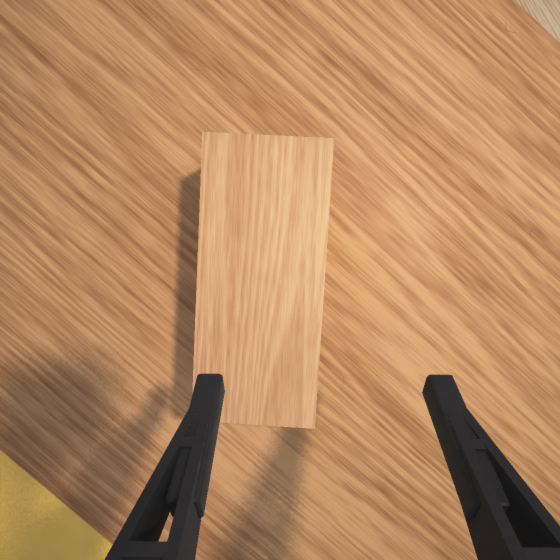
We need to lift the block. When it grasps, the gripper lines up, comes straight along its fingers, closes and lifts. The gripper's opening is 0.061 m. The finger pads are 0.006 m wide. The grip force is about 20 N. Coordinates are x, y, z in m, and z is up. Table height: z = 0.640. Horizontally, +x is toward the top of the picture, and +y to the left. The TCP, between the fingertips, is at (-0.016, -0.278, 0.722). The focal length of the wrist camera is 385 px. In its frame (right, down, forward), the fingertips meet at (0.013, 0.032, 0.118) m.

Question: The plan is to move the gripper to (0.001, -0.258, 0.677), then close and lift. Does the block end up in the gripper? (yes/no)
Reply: yes

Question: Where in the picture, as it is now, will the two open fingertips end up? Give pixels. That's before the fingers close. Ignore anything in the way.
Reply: (192, 306) and (337, 306)
